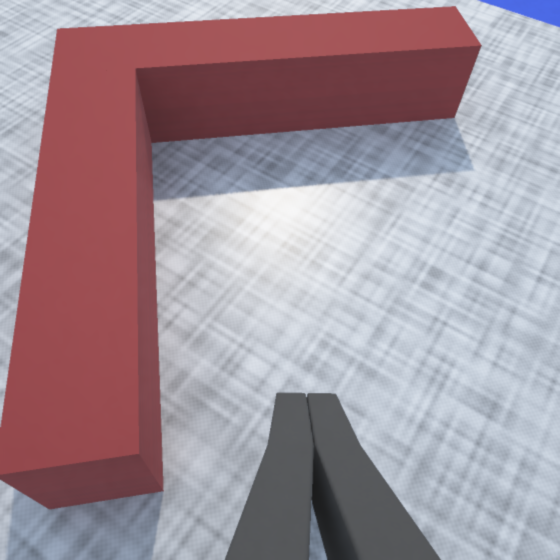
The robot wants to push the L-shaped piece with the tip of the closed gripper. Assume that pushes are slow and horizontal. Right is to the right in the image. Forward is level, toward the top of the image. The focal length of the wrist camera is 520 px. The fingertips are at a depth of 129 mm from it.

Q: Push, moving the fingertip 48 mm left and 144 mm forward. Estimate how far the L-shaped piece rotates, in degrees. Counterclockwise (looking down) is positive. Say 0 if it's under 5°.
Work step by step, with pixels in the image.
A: The push goes from [305, 420] to [175, 69].
In the image, it goes mostly up.
The center of mass is at [203, 145].
The push's line passes through the center of mass.
Pushing up, through the center of mass, slides it with almost no turn.
Answer: 0
